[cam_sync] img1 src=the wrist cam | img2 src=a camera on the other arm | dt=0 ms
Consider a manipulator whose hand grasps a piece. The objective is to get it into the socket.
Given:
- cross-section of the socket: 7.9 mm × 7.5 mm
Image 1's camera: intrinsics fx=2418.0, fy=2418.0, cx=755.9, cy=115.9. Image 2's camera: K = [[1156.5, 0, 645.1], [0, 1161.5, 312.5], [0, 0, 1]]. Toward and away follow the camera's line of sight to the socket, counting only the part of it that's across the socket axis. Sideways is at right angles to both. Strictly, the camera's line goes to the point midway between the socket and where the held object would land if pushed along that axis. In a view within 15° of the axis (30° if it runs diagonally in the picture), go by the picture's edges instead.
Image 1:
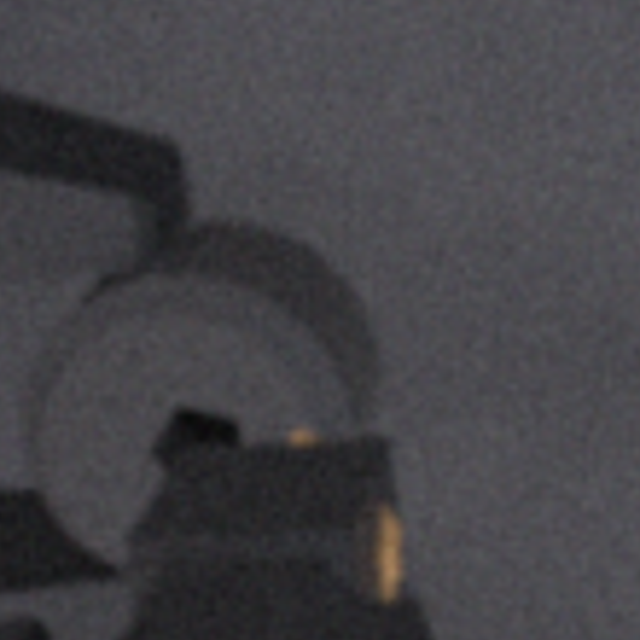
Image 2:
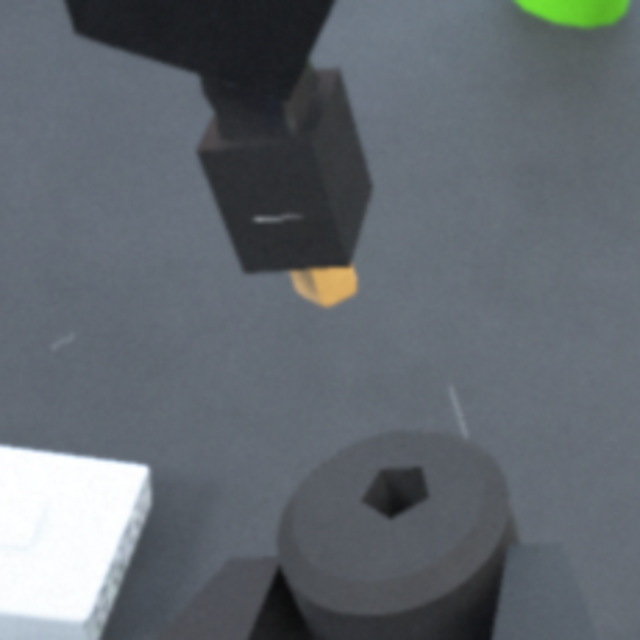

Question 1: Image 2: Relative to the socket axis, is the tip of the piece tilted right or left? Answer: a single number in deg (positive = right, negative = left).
0

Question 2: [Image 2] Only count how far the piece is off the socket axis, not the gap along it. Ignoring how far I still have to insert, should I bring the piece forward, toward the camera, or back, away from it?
I should bring it forward.

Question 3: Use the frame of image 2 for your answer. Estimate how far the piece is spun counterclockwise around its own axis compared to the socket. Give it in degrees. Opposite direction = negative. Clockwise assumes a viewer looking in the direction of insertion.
0
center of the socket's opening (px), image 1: (200, 450)
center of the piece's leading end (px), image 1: (319, 469)
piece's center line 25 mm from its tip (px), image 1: (244, 628)
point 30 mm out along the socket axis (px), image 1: (98, 620)
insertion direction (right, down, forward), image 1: [0.01, -0.25, 0.97]
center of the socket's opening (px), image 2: (396, 490)
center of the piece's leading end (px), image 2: (331, 289)
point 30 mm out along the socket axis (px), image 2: (330, 289)
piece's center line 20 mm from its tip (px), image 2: (281, 138)
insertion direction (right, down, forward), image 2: [0.07, 0.75, 0.66]
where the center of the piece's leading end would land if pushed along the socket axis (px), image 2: (369, 407)
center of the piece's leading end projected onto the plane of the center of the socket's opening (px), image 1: (362, 376)

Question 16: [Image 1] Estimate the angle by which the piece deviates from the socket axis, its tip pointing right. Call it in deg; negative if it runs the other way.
0

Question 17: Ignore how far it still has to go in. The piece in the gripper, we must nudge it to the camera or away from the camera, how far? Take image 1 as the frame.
Away from the camera, 11.8 mm.
